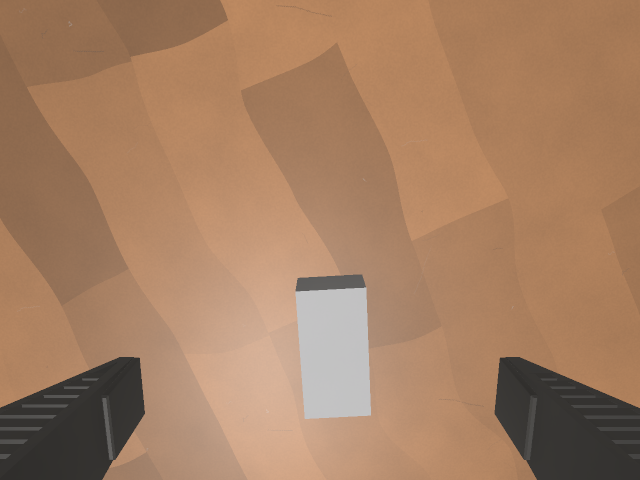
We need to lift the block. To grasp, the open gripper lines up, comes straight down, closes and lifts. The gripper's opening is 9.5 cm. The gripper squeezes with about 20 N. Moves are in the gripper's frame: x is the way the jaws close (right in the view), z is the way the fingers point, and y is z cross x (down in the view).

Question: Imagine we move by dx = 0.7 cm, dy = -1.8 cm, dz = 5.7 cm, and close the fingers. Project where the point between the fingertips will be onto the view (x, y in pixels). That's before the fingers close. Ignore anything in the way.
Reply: (336, 264)

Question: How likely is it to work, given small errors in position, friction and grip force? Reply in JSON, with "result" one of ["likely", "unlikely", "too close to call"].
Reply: {"result": "too close to call"}
